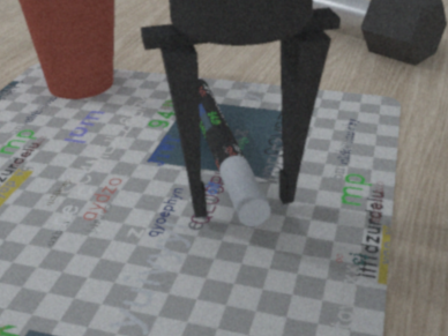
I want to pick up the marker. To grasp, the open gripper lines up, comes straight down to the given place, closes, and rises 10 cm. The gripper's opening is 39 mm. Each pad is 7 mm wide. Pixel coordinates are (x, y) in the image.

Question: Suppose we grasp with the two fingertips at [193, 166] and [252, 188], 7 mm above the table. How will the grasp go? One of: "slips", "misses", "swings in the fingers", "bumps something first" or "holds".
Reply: bumps something first
